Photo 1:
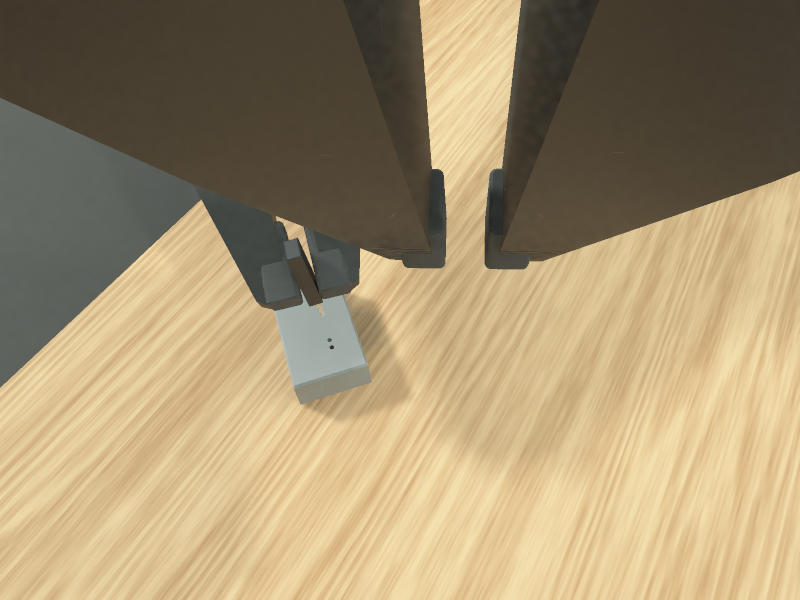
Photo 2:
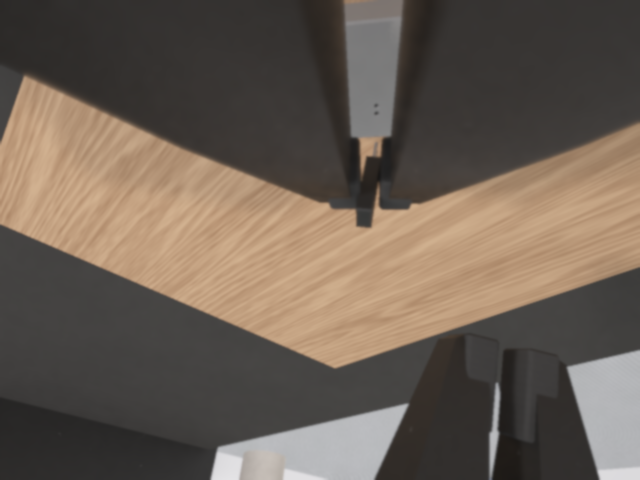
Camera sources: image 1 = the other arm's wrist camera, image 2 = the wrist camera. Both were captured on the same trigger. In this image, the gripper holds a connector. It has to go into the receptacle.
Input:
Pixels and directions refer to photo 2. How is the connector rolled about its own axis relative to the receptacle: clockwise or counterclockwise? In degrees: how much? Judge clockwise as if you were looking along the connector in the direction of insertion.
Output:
Clockwise, 4°
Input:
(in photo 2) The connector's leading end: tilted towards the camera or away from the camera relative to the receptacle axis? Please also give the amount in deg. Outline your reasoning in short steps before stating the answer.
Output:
Leading end at (376, 147)
20 mm back along its center line: (366, 201)
If it were straight, that would be at (376, 203)
The difference has a component of 1.8 px towards the camera
At about 2.98 px/mm, that's 1.8 / 2.98 = 0.6 mm
Its back end leans asin(0.6 / 20) = 2° that way, so its leading end points away from the camera
Answer: Away, 2°
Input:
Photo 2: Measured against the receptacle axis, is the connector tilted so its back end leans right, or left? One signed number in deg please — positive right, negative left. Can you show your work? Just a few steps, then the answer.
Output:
Leading end at (376, 147)
20 mm back along its center line: (366, 201)
If it were straight, that would be at (376, 203)
The difference has a component of 9.4 px left
At about 4.36 px/mm, that's 9.4 / 4.36 = 2.2 mm
Its back end leans asin(2.2 / 20) = 6° that way, so its leading end points right
Answer: -6
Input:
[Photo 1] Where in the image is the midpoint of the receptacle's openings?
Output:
(330, 343)
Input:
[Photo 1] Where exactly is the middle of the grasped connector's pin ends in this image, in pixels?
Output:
(321, 311)
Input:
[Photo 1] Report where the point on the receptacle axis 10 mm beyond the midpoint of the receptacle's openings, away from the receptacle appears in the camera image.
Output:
(325, 324)
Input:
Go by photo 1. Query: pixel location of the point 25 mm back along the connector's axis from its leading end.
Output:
(292, 250)
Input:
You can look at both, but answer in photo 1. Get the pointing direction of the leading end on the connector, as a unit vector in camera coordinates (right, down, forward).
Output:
[0.15, 0.56, 0.81]
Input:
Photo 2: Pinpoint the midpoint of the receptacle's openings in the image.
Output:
(376, 109)
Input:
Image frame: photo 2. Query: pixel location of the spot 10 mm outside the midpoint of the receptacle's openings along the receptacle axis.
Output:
(376, 131)
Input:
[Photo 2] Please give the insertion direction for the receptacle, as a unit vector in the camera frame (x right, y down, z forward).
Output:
[0.08, -0.77, 0.63]
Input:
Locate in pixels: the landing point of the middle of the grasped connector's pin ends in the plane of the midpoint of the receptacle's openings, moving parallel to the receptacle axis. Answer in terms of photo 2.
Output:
(376, 109)
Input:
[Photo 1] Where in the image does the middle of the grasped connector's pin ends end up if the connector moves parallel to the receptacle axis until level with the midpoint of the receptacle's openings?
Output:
(330, 343)
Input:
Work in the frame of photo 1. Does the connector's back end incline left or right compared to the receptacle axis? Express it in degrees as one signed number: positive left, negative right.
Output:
6
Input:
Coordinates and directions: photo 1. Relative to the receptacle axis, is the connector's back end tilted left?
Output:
Yes
